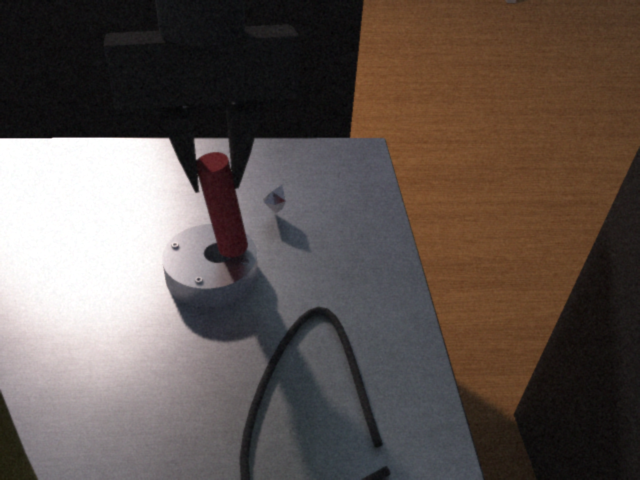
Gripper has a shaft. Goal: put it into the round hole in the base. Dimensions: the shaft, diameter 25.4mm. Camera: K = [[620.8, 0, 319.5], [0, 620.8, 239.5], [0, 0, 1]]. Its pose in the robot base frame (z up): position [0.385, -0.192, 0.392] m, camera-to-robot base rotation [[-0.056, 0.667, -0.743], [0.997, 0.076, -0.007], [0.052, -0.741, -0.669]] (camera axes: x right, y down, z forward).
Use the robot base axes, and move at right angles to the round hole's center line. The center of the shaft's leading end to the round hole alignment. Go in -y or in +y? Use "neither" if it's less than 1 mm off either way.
-y
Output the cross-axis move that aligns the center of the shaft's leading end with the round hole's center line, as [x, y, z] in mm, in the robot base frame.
[3.6, -12.2, 0.0]
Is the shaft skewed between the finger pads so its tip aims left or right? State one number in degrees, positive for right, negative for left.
+8.0
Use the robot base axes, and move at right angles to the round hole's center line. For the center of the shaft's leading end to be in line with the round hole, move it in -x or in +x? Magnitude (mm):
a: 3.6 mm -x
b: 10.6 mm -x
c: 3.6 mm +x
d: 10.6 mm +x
c
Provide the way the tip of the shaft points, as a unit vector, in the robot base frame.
[-0.04, 0.13, -0.99]
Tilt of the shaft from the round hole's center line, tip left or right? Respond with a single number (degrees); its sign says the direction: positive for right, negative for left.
+8.0
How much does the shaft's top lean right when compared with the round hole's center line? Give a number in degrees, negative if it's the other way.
-8.0
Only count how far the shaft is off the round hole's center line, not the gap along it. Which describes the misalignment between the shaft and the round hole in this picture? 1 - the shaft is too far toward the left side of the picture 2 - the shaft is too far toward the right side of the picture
2
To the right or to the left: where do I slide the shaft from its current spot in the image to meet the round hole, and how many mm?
To the left, 12.7 mm
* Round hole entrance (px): [218, 252]
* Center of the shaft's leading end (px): [233, 246]
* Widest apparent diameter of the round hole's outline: 30 px
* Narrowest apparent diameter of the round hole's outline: 20 px
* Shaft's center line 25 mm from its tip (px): [227, 225]
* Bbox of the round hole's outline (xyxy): [203, 242, 233, 262]
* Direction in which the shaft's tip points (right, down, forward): [0.09, 0.72, 0.69]
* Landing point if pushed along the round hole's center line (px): [233, 250]
